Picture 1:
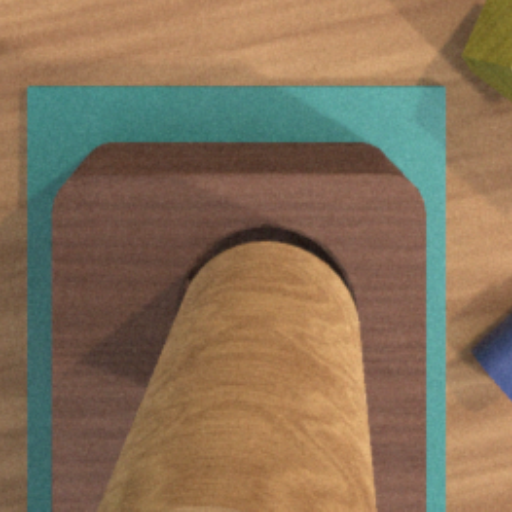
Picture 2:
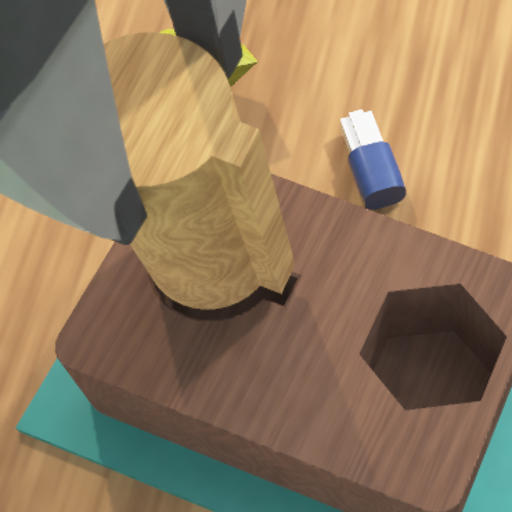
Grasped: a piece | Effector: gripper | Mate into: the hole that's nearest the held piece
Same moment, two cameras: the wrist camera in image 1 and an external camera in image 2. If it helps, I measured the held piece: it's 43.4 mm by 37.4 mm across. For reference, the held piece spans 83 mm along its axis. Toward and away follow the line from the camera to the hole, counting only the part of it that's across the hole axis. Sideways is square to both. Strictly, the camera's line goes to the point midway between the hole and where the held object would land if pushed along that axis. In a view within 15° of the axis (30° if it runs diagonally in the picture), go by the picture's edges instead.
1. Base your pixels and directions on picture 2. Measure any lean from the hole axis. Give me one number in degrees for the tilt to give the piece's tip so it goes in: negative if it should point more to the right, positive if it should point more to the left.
+3°

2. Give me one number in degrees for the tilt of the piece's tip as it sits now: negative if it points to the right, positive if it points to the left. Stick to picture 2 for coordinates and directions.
-3°

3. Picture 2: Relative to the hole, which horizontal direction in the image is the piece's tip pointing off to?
Right

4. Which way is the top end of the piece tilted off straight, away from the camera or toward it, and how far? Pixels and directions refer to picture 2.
Toward the camera, 6 degrees

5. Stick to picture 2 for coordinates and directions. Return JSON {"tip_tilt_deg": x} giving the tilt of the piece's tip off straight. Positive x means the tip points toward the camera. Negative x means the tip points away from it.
{"tip_tilt_deg": -6}

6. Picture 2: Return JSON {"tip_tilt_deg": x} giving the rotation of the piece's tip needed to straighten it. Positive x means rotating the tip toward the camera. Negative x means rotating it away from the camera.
{"tip_tilt_deg": 6}
